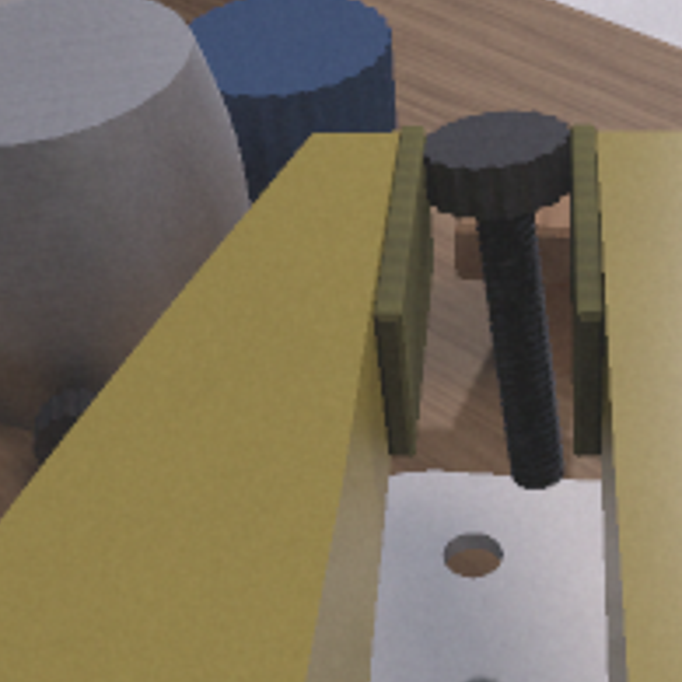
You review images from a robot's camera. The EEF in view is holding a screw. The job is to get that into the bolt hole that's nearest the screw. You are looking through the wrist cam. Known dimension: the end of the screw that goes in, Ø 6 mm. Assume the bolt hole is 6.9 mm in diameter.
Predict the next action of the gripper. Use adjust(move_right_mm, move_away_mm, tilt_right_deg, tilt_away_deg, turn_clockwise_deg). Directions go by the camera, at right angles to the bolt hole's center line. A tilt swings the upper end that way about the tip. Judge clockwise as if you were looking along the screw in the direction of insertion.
adjust(-7.4, 0.2, 6, -10, 0)

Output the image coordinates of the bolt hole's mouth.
(473, 555)

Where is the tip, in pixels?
(538, 475)

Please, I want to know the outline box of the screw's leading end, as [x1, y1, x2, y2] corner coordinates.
[511, 459, 565, 491]

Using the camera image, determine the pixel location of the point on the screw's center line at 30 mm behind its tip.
(506, 224)

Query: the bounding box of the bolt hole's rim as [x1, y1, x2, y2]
[443, 532, 503, 577]

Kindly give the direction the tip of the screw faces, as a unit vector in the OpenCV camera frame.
[0.11, 0.88, 0.46]

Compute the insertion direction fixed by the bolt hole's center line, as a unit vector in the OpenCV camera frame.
[0.00, 0.80, 0.61]

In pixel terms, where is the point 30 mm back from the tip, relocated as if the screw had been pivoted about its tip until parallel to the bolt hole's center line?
(540, 251)

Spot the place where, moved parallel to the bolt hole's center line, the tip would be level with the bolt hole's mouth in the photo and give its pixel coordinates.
(537, 555)

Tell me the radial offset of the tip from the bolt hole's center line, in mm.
7.4 mm
